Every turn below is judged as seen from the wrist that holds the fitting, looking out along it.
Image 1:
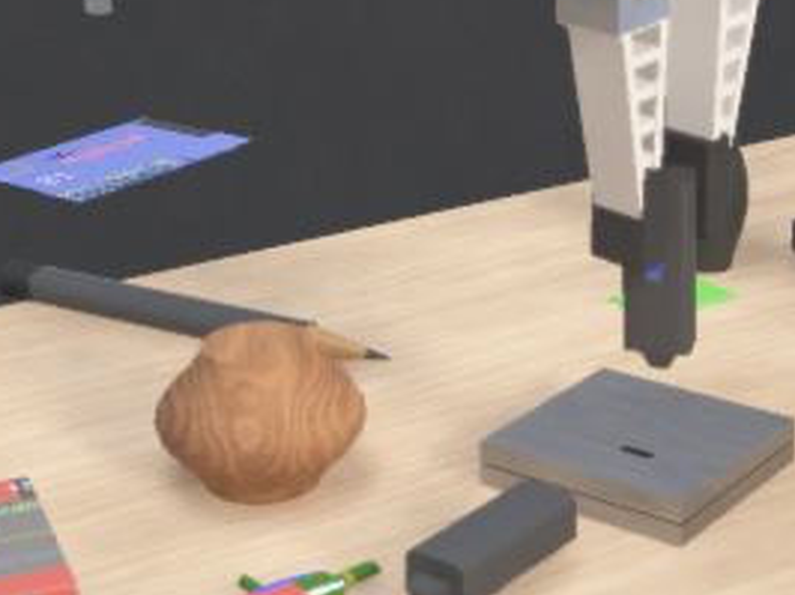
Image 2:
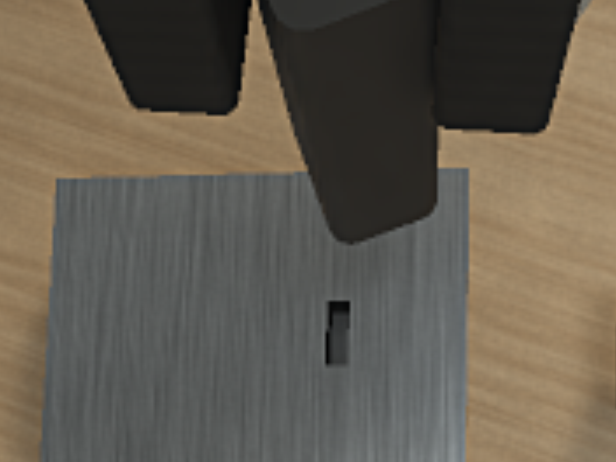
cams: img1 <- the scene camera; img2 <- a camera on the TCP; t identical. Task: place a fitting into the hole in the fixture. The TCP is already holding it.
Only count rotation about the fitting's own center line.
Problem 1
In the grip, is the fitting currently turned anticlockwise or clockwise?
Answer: Anticlockwise
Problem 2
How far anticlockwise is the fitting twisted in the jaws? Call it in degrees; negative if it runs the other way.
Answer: 24.9
